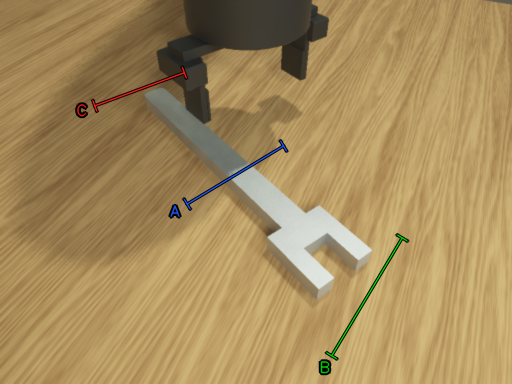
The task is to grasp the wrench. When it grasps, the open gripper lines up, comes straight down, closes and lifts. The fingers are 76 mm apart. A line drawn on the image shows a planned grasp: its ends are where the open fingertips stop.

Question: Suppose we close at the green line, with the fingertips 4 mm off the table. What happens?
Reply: A finger catches its edge, and pushes it aside.
